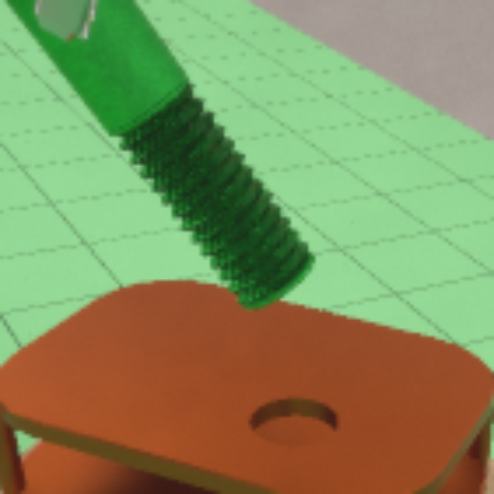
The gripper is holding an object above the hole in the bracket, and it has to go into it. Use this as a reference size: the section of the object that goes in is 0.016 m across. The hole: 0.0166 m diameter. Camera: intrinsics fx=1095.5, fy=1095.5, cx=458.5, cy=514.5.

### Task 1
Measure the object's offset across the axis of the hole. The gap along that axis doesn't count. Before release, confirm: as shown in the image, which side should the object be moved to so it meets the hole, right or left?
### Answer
Right

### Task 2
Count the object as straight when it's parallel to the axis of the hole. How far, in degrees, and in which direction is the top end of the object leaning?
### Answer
34° to the left
